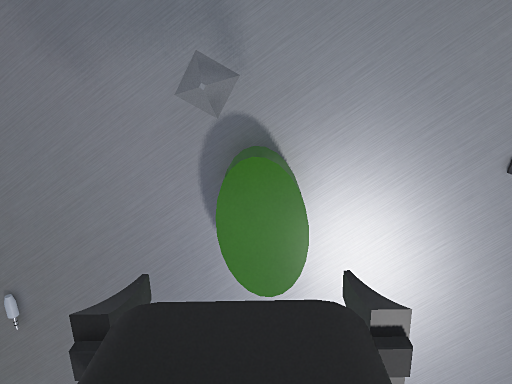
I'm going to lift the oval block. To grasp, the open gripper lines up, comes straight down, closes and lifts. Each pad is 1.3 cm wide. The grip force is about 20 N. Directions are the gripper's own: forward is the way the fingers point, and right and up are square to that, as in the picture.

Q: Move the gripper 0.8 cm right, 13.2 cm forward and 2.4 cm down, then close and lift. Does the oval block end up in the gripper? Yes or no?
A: Yes

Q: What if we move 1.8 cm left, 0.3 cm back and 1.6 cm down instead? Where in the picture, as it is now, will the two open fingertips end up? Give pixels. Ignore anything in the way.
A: (113, 321) and (303, 318)

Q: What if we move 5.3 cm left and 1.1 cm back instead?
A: (22, 302) and (223, 298)

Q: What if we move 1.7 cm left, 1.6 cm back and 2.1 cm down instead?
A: (106, 347) and (308, 344)

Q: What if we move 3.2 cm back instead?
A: (127, 330) and (359, 327)
